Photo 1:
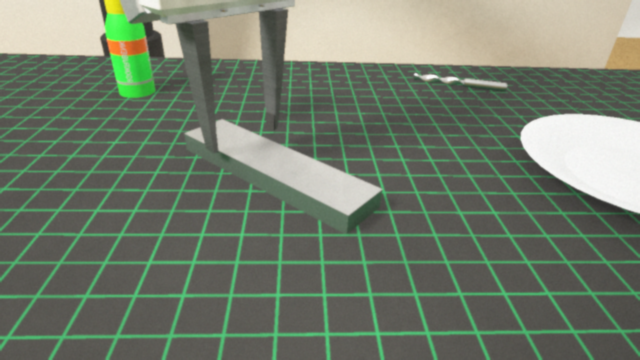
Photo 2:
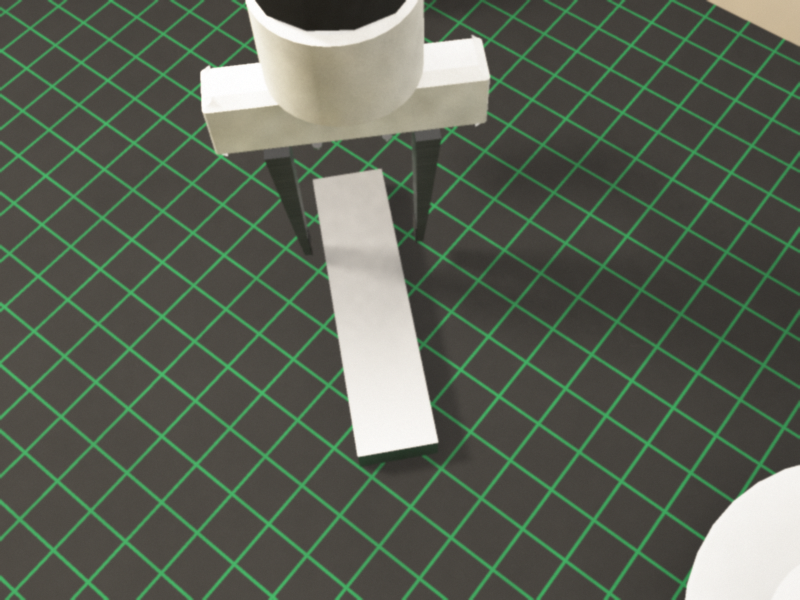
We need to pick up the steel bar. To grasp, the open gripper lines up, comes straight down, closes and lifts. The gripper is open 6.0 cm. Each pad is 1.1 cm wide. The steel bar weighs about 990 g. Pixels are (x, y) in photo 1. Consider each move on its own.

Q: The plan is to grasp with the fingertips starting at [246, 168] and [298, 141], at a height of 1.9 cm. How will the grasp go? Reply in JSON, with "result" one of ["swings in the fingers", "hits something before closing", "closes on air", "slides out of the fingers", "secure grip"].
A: {"result": "closes on air"}

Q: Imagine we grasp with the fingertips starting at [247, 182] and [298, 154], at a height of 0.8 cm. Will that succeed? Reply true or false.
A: true
